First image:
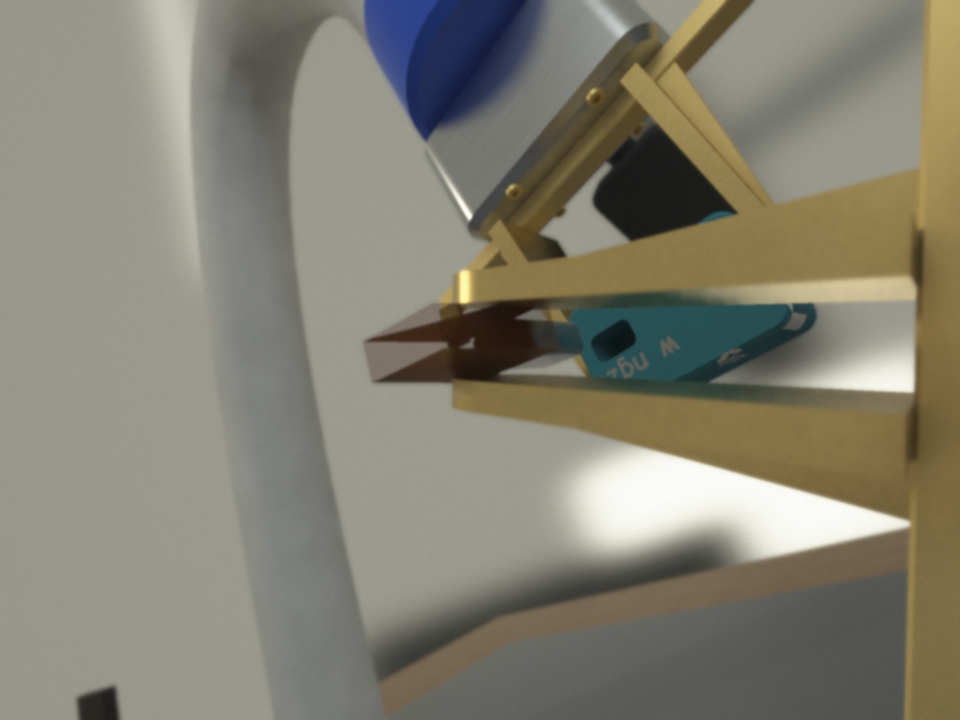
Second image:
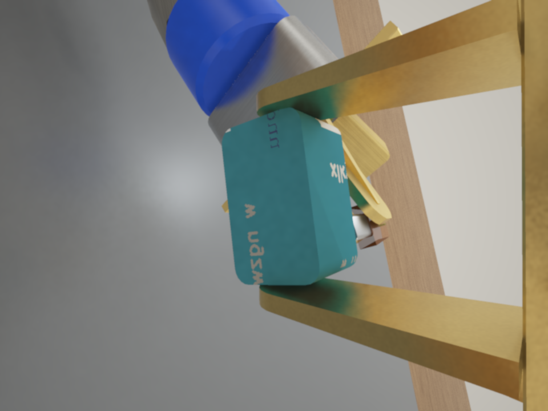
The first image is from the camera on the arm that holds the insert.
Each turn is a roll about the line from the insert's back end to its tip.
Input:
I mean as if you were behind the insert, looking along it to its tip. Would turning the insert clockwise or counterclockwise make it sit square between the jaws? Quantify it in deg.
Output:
20 deg clockwise
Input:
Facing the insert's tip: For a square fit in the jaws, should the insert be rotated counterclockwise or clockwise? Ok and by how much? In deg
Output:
20 deg counterclockwise
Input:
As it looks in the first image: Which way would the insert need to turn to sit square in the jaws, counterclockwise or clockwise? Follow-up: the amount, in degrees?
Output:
20 deg clockwise
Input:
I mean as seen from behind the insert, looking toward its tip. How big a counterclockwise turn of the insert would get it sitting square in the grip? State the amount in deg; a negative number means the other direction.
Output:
-20
